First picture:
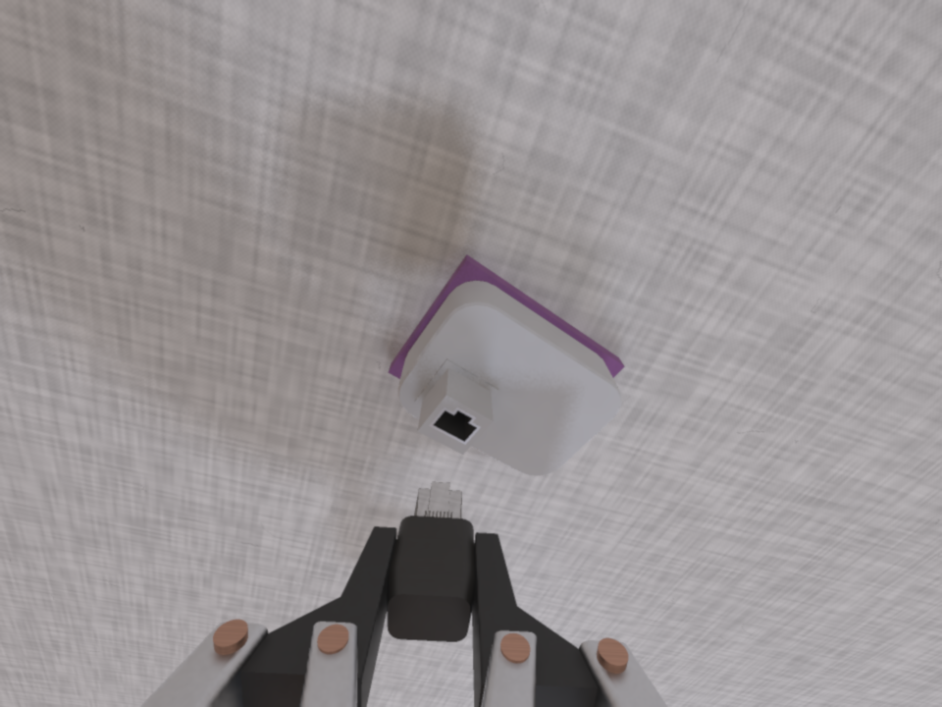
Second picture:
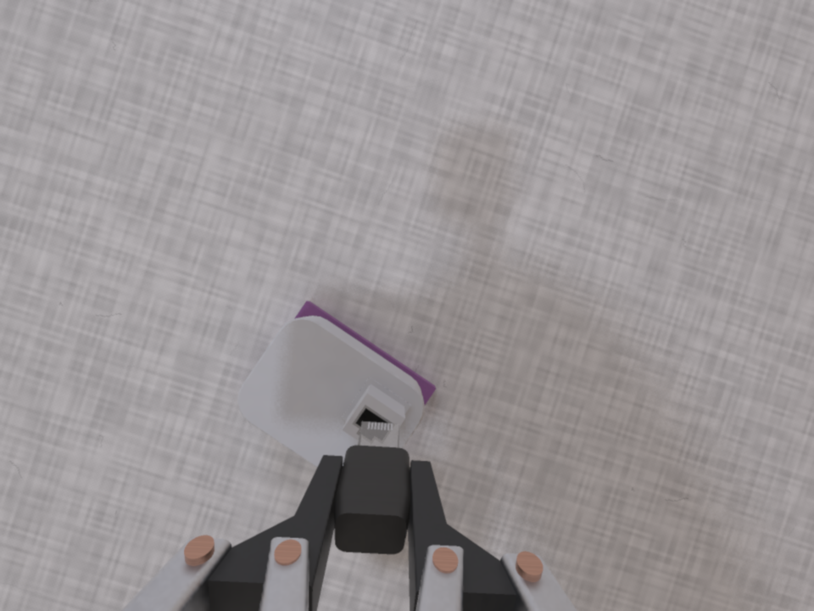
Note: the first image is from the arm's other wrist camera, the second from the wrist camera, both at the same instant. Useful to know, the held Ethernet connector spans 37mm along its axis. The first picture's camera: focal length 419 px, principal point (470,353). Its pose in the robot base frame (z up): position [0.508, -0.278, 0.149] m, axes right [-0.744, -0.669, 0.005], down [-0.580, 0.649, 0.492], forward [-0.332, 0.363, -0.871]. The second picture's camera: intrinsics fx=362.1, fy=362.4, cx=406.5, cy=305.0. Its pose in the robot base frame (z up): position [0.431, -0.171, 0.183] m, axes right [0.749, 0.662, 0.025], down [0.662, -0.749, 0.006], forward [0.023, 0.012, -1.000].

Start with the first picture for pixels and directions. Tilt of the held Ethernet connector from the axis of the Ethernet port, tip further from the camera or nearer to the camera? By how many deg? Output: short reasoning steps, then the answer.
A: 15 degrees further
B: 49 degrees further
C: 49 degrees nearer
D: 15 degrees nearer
If it were straight, the held Ethernet connector would be seen about 49° from end-on
It's seen about 34° from end-on
Its back end leans 49 - 34 = 15° nearer to the camera, so its tip points further from the camera
Answer: A
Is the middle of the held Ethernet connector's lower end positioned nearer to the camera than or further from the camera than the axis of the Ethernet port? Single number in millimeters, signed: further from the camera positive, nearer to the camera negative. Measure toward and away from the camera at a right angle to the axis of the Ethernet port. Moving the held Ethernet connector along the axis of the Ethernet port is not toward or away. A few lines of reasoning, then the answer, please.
The first picture: tip at (439,499), Ethernet port at (455,426)
The second picture: tip at (380,431), Ethernet port at (373,424)
Let g be the gap along the axis, d the offset away from the first picture's camera, and s the offset to the right in the first picture
s ≈ -3.2 mm
In the first picture it looks 19.7 mm out along the axis: 0.63 g + 0.77 d + 0.01 s = 19.7
In the second picture it looks 1.7 mm out along the axis: 0.32 g - 0.94 d + 0.13 s = 1.7
Solving: g = 24.1 mm, d = 5.9 mm
Answer: 5.9
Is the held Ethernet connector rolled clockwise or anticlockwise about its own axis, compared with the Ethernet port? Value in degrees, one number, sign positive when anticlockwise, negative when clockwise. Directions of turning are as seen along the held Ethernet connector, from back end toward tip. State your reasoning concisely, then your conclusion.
Across its tip, its midline runs from (418,498) to (461,501)
Matched to the Ethernet port, that would run from (421,489) to (457,510)
So it's rolled about 30° anticlockwise
Answer: 30
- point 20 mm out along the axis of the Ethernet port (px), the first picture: (453,473)
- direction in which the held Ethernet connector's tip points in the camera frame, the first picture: [-0.02, -0.26, 0.97]
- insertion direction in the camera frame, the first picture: [-0.01, -0.49, 0.87]
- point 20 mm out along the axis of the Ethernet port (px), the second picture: (369,444)
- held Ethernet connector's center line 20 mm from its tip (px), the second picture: (375,477)
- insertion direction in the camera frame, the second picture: [-0.03, -0.01, 1.00]
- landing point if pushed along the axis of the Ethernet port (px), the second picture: (383,409)
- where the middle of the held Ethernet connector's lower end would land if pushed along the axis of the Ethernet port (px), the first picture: (444,440)
